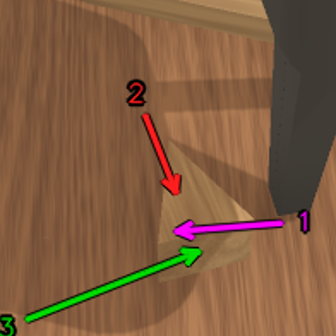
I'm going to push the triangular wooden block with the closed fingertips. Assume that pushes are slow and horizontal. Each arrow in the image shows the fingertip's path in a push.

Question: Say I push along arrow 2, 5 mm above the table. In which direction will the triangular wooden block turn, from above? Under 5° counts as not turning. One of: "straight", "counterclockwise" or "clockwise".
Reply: straight
